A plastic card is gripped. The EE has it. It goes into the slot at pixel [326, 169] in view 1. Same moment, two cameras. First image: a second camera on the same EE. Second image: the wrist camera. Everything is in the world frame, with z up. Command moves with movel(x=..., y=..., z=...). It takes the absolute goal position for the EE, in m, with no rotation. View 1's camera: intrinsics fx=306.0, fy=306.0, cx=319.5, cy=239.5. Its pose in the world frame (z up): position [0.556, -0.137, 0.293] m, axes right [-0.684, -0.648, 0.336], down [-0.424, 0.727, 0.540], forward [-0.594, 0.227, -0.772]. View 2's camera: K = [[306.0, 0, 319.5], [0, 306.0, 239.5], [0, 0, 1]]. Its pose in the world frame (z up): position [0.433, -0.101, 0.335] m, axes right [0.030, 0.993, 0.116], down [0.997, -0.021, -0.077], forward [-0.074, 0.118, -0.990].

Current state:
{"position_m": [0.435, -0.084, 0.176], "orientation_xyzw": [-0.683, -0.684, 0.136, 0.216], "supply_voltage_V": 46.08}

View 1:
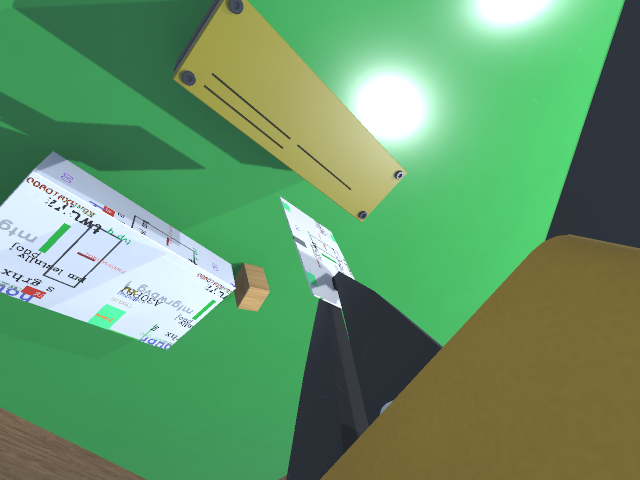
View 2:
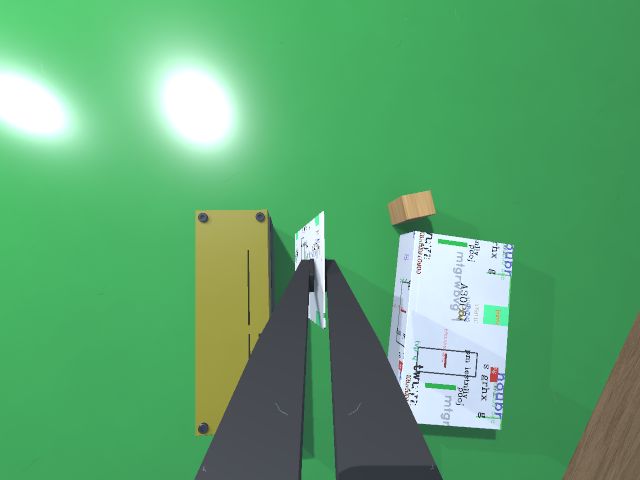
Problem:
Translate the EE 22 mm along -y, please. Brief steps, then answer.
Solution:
Now at [0.435, -0.084, 0.176]
Move by [0.000, -0.022, 0.000]
x: 0.435 + 0.000 = 0.435
y: -0.084 - 0.022 = -0.106
z: 0.176 + 0.000 = 0.176
Answer: movel(x=0.435, y=-0.106, z=0.176)
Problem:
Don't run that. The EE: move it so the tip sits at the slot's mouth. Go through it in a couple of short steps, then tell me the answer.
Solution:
Now at [0.435, -0.084, 0.176]
Move by [0.011, -0.034, -0.003]
x: 0.435 + 0.011 = 0.446
y: -0.084 - 0.034 = -0.118
z: 0.176 - 0.003 = 0.173
Answer: movel(x=0.446, y=-0.118, z=0.173)
